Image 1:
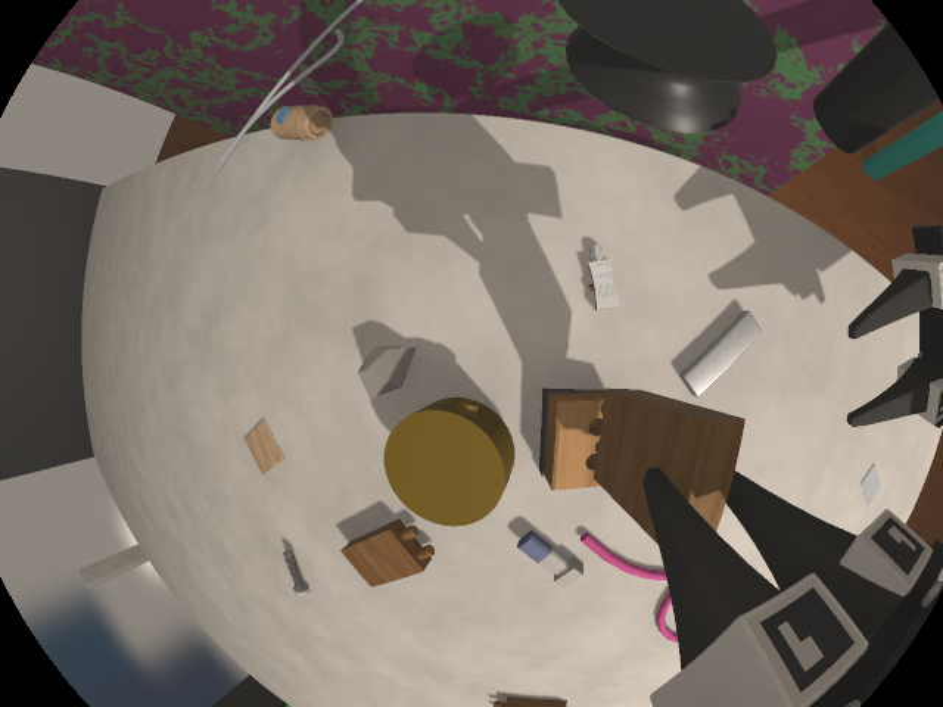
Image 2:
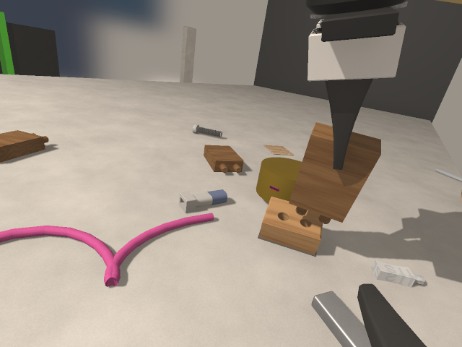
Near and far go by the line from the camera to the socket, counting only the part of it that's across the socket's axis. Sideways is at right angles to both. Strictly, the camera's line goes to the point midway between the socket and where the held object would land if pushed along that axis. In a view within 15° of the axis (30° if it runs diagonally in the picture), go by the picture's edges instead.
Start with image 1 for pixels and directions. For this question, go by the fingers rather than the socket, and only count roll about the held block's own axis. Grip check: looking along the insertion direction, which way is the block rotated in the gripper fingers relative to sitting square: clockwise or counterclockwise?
Clockwise

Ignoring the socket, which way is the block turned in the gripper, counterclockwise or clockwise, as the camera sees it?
It's turned clockwise in the gripper.

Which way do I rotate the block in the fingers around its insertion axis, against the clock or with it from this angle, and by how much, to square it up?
Against the clock, 4°

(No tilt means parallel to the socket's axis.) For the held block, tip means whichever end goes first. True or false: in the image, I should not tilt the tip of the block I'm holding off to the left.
True

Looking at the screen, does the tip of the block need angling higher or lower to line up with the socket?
Higher

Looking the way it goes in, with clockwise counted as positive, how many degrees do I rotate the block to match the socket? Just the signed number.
-4

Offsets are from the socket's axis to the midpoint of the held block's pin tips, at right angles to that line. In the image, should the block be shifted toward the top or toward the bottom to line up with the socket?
Toward the bottom

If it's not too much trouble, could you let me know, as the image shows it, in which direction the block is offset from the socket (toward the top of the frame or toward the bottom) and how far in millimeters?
Toward the top of the frame, 10.6 mm
